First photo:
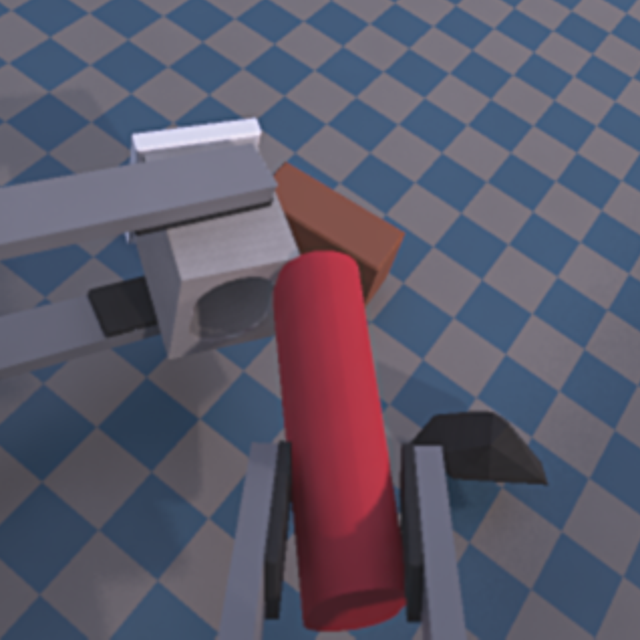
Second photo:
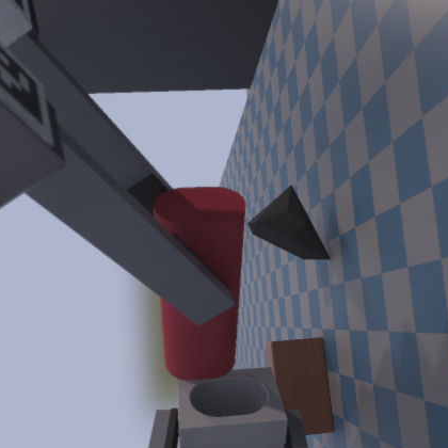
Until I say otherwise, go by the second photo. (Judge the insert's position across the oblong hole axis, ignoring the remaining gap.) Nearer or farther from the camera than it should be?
farther
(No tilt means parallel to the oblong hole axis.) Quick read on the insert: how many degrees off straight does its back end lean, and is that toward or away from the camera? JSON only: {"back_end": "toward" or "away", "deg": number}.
{"back_end": "toward", "deg": 13}
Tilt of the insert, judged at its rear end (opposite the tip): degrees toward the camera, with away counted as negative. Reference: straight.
13°
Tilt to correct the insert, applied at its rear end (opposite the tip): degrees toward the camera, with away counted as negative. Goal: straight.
-13°
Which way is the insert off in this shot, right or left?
It's off to the left.
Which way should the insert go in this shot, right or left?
It should go right.
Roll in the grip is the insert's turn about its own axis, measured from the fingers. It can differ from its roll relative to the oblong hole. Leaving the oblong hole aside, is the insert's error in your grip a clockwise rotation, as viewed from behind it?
Yes
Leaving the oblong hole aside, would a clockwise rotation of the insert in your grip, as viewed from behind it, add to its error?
Yes
